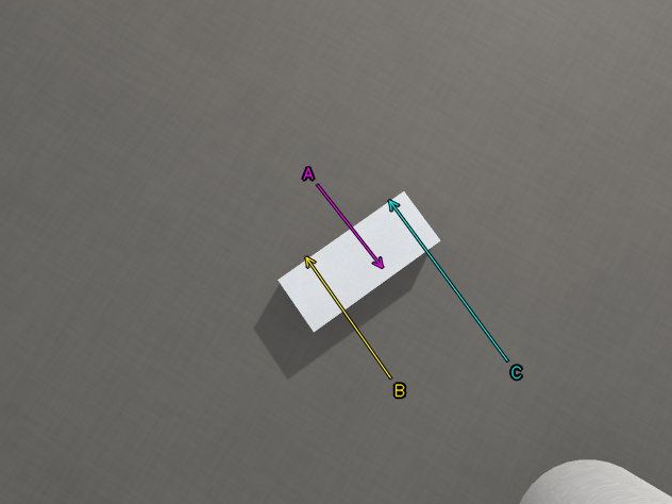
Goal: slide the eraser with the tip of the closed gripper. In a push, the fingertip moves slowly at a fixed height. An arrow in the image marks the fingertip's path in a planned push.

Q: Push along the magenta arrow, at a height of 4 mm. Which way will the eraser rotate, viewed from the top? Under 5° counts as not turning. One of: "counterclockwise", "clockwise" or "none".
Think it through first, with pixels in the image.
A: The push goes from (317, 185) to (382, 267).
In the image, it goes mostly down.
The center of mass is at (358, 261).
The push's line passes right of the center of mass.
Pushing down, right of the center of mass, turns it clockwise.
Answer: clockwise
